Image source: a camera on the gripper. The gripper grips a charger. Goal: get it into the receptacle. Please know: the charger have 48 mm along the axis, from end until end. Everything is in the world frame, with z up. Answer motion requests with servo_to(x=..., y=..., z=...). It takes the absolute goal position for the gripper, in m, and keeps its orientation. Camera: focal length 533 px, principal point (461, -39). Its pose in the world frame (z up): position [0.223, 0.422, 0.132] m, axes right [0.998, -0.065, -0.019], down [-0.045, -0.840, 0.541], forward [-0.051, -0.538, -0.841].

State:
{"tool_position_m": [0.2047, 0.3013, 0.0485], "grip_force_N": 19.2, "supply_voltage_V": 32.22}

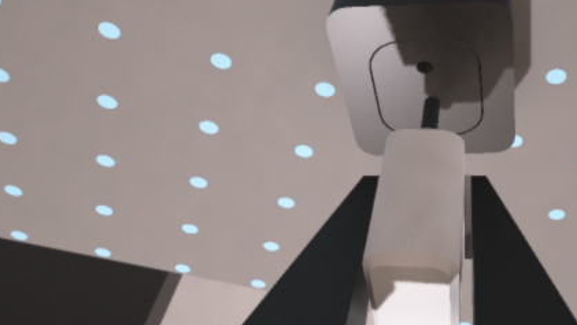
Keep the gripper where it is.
servo_to(x=0.2047, y=0.3013, z=0.0485)

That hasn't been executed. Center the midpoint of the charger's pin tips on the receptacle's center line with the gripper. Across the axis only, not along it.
servo_to(x=0.2027, y=0.3039, z=0.0485)
